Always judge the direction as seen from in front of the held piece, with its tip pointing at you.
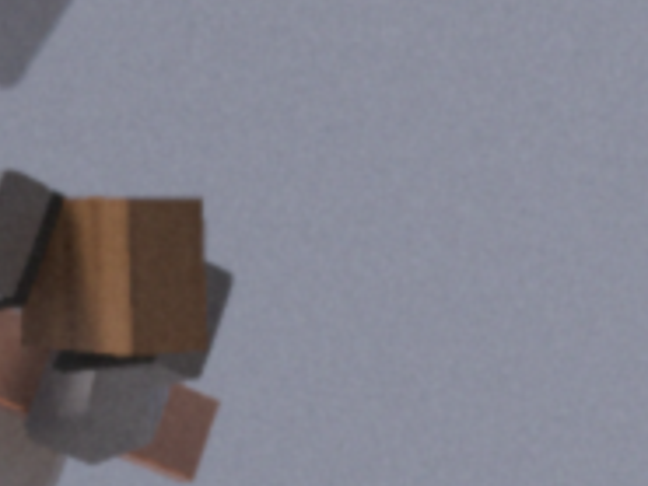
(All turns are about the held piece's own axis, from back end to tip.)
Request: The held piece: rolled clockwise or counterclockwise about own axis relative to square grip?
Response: Counterclockwise
